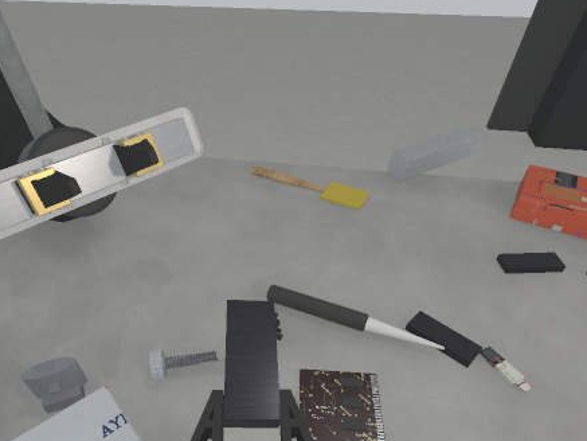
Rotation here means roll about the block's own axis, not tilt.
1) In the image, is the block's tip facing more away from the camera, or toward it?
Away
